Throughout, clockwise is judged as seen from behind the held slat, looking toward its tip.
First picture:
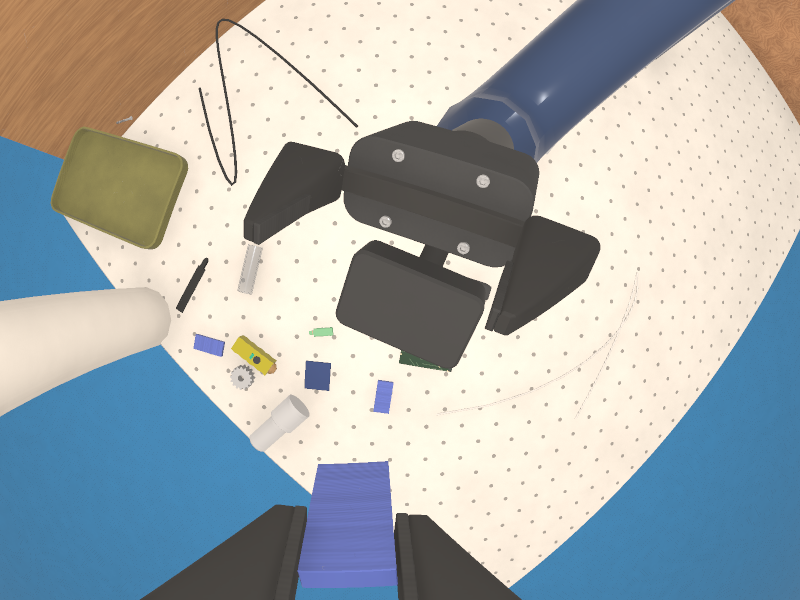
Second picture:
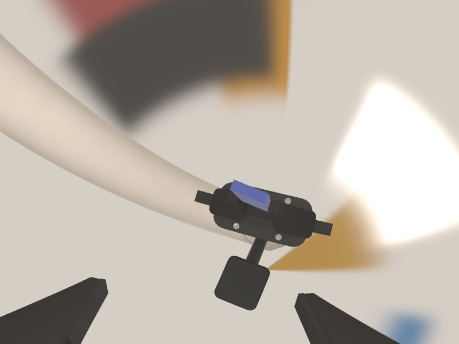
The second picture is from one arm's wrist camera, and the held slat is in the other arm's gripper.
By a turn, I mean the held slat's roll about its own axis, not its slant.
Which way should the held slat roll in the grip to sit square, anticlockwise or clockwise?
clockwise

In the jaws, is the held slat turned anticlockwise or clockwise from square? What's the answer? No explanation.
anticlockwise
